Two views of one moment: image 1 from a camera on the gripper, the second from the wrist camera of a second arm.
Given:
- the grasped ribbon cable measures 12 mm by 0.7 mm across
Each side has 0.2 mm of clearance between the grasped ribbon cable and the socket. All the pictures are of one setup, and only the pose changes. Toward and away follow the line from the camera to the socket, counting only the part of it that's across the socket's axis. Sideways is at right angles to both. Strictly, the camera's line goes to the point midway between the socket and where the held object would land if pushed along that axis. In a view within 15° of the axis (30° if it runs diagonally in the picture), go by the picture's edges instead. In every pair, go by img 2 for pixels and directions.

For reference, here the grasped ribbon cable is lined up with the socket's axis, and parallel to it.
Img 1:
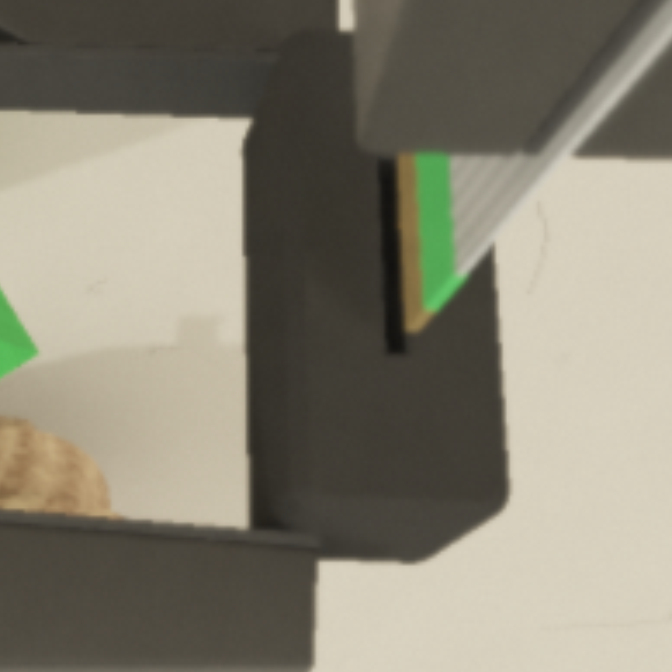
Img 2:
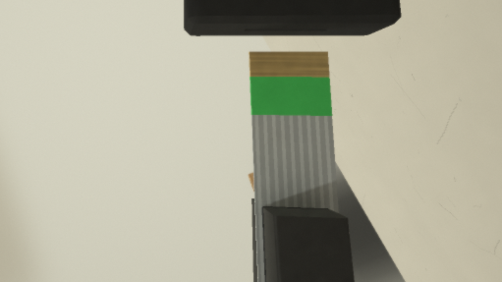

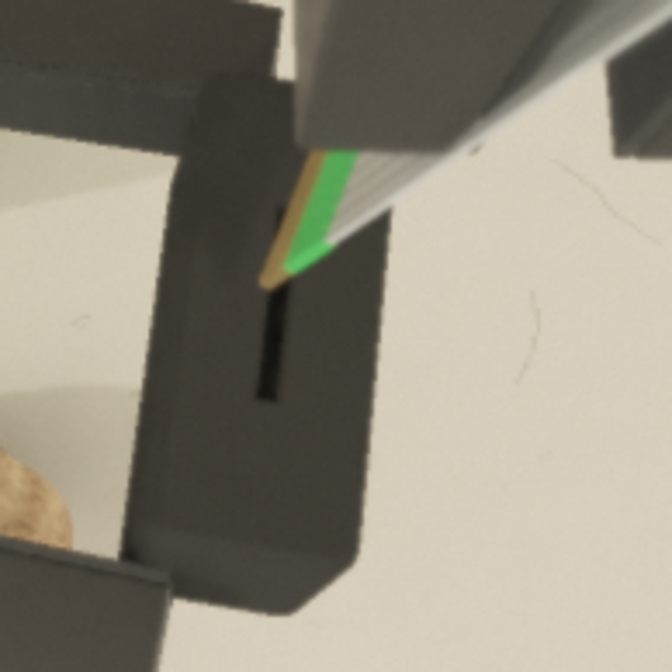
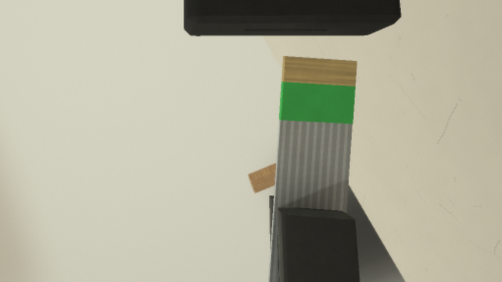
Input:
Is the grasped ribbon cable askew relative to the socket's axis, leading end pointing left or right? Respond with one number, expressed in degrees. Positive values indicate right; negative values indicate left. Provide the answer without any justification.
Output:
+7
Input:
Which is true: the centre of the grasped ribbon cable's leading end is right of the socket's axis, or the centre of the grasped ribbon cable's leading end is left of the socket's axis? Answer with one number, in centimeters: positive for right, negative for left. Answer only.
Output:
+0.47
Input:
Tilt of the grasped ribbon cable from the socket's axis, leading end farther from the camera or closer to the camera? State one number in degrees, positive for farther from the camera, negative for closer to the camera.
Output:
-9
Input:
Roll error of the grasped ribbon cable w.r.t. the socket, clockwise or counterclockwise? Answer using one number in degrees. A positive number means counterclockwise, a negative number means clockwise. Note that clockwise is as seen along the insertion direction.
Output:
-13
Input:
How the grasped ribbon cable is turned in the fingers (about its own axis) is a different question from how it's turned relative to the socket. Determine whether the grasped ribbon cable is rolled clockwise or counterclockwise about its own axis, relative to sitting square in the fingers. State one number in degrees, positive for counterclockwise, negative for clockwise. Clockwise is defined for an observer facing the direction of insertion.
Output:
-21

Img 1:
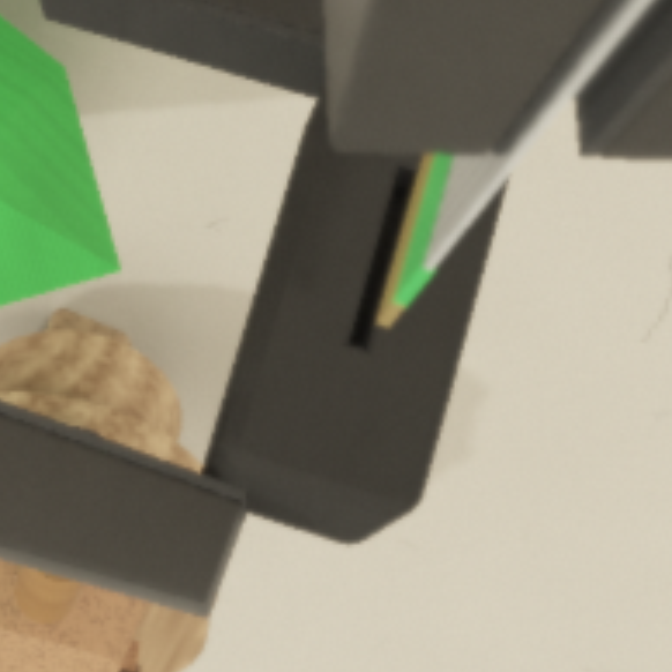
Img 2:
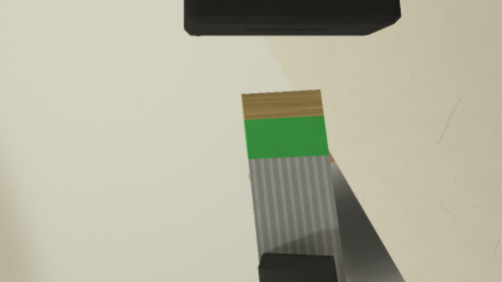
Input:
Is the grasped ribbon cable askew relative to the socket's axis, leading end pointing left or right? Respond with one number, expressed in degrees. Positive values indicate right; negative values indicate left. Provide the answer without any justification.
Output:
-4
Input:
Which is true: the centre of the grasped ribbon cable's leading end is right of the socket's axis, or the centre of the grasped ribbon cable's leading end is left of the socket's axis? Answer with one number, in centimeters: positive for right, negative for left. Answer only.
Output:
-0.14
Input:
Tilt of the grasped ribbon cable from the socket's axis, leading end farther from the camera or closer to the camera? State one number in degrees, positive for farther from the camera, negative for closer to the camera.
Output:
-2
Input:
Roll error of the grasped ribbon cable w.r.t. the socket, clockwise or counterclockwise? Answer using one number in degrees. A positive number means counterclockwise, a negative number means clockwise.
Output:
-1
